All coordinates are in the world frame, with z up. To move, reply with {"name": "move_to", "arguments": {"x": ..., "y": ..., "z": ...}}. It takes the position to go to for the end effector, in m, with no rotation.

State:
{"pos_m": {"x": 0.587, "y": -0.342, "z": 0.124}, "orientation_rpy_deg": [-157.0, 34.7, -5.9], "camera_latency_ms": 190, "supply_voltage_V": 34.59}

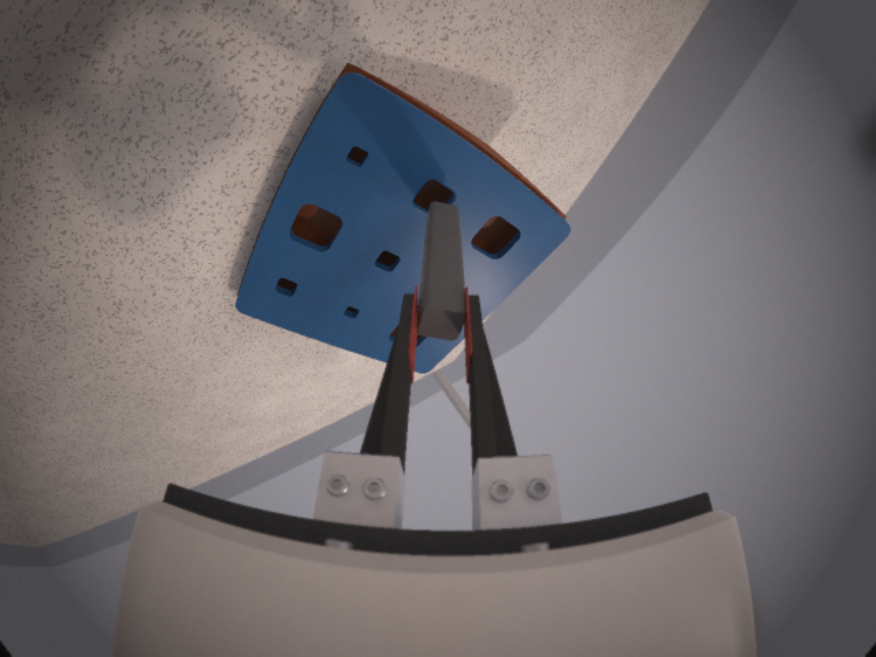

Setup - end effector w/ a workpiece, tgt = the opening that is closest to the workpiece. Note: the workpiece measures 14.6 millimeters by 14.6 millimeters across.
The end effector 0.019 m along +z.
{"name": "move_to", "arguments": {"x": 0.587, "y": -0.342, "z": 0.143}}

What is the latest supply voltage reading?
34.59 V
